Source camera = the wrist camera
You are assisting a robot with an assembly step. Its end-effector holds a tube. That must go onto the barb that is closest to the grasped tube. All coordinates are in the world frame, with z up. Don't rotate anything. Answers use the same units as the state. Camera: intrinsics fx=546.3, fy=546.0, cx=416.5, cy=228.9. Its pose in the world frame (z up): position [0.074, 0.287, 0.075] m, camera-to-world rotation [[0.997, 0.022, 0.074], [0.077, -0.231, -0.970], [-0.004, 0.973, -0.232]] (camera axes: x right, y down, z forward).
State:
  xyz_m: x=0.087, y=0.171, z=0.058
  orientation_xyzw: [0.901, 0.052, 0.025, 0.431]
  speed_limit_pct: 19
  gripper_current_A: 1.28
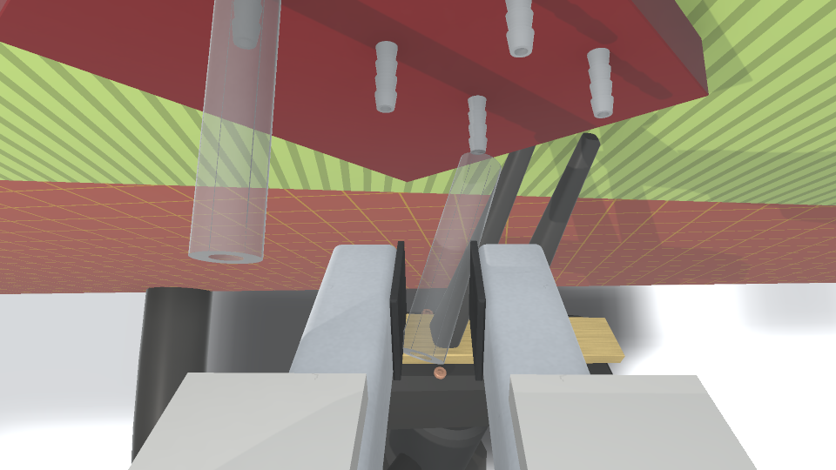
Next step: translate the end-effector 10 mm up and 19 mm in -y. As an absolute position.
x=0.087, y=0.152, z=0.068
